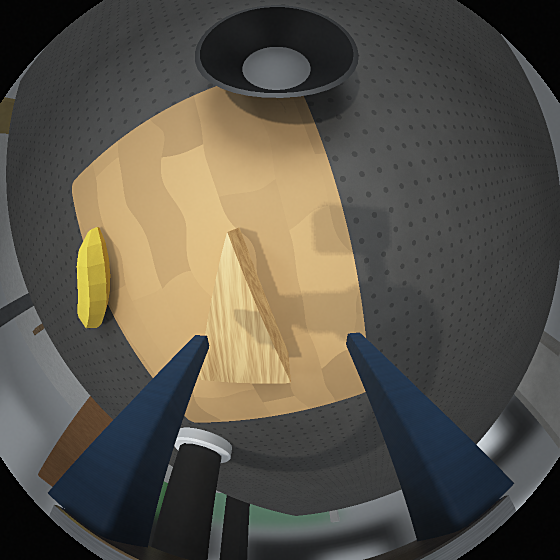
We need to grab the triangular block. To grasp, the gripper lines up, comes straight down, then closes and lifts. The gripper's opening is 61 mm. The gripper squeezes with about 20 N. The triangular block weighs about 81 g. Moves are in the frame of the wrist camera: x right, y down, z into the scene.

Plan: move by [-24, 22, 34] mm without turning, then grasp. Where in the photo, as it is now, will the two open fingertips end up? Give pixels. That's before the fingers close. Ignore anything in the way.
[192, 355] and [288, 358]

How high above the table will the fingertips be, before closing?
44 mm

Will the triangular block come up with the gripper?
No

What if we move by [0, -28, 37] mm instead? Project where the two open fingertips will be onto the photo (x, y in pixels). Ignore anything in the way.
[227, 277] and [328, 276]

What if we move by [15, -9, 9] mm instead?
[244, 319] and [370, 314]

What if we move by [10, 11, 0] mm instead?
[232, 365] and [365, 359]
